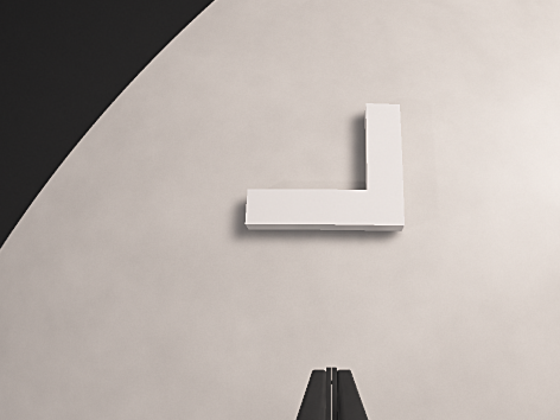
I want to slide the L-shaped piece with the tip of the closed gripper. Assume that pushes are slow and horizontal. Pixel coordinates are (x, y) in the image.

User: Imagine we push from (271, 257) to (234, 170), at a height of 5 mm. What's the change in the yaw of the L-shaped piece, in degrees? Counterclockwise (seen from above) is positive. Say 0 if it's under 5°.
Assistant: -28
